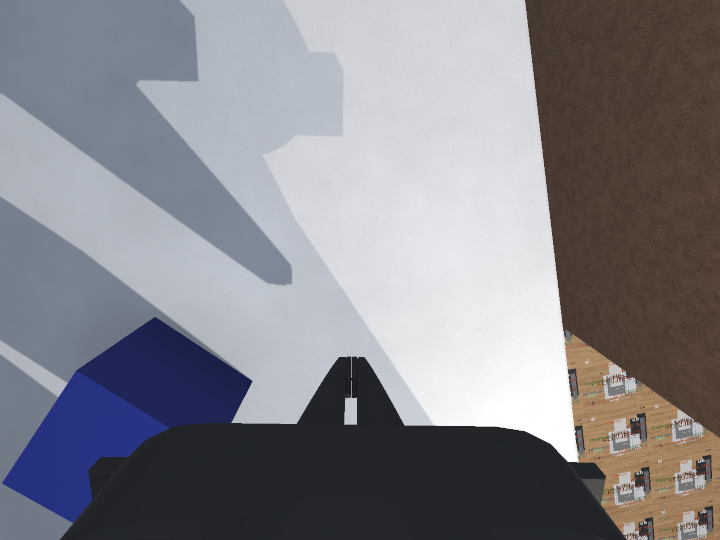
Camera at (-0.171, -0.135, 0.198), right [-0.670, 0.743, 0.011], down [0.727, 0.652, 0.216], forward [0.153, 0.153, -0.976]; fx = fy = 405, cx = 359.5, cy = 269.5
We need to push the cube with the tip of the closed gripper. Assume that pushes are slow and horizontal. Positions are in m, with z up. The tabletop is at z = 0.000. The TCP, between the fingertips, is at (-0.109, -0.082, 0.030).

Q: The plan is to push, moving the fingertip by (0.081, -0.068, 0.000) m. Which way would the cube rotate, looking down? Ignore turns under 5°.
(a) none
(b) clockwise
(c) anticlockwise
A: c
